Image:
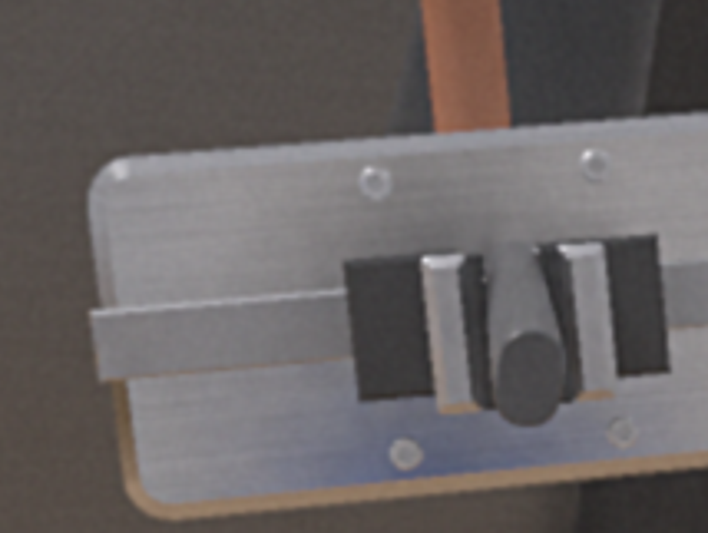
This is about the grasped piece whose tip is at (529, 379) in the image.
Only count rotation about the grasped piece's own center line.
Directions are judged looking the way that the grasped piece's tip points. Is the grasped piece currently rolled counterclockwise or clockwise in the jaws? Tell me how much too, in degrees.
Counterclockwise, 13°
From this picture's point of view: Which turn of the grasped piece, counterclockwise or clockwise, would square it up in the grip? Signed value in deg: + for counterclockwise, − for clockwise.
+13
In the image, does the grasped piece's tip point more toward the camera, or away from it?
Toward
